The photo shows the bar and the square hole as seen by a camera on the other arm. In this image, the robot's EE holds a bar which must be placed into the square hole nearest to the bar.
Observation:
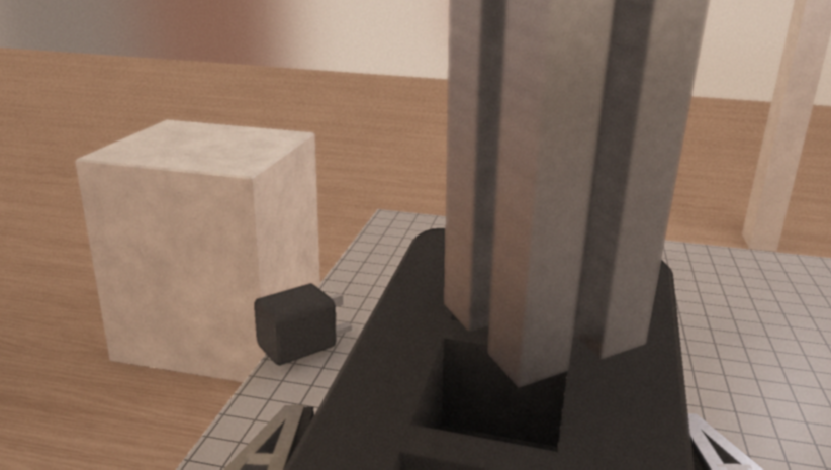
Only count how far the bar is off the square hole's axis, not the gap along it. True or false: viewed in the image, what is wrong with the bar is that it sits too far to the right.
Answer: True

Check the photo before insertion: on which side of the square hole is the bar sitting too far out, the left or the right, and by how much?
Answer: The right, 5.9 mm

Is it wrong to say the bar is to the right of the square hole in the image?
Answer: No

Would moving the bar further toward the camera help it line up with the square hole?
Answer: No

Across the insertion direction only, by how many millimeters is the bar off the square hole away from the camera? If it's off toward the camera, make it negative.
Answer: -2.4 mm
